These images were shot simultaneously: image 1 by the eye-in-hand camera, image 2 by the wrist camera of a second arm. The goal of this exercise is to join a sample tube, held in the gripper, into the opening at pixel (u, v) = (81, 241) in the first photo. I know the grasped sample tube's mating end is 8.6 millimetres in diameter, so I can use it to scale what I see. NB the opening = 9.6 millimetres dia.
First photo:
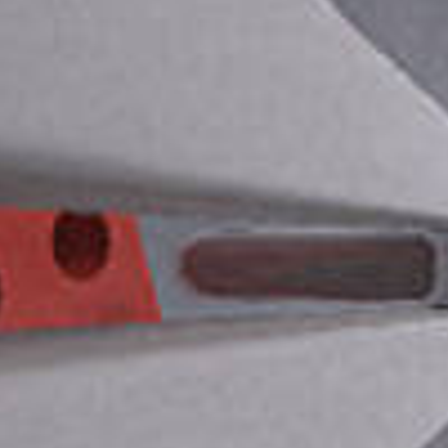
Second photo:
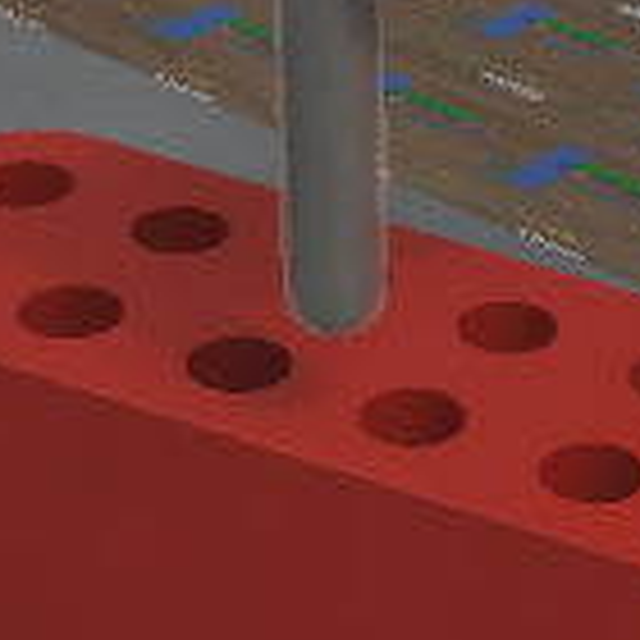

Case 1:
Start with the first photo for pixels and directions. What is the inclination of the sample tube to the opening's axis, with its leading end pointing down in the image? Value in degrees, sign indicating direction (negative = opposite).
0
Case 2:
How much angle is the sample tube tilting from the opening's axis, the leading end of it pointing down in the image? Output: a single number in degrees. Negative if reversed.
0
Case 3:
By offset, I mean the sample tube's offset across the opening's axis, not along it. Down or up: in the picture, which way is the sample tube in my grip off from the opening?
down
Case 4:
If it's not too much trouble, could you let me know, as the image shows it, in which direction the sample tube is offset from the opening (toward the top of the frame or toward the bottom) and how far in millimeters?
Toward the bottom of the frame, 3.0 mm
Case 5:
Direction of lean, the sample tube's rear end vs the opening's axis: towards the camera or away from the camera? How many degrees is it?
0 deg
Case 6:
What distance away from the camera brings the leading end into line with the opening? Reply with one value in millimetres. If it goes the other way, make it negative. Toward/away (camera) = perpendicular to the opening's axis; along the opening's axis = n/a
-6.0
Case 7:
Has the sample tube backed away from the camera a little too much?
Yes
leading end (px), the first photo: [183, 265]
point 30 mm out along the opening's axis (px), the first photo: [291, 239]
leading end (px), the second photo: [336, 332]
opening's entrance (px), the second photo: [412, 417]
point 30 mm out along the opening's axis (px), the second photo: [413, 115]
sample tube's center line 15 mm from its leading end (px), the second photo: [332, 178]
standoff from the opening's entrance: 9.8 mm
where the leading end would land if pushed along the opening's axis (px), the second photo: [337, 428]
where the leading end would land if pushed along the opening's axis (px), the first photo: [118, 265]
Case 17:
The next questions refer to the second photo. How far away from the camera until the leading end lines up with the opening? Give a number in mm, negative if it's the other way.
1.7
